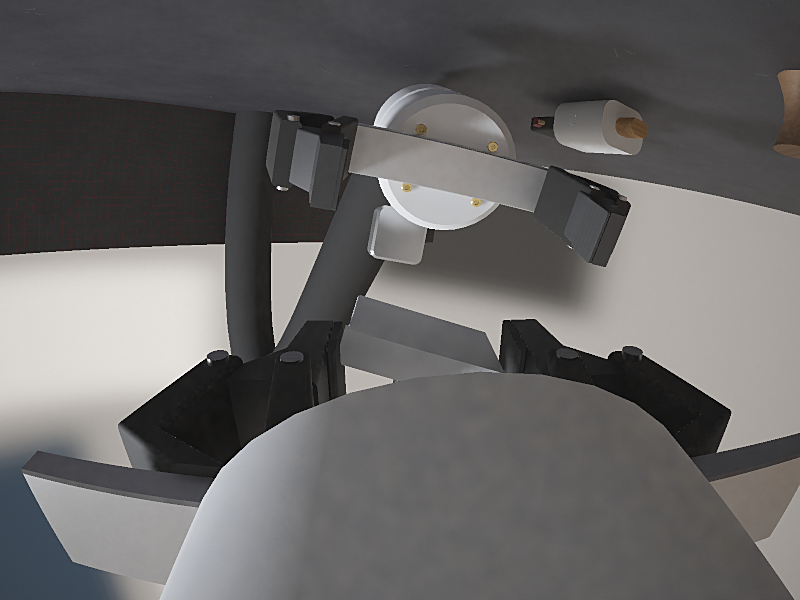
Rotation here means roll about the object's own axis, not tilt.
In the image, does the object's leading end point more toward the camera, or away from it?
away

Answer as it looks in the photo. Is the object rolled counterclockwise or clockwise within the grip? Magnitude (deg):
clockwise, 17 degrees

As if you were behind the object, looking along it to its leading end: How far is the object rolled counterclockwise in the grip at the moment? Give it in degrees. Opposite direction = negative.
-17

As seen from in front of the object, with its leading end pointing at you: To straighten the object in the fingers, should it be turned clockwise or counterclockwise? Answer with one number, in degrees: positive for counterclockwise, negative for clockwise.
-17

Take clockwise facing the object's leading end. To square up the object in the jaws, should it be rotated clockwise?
yes
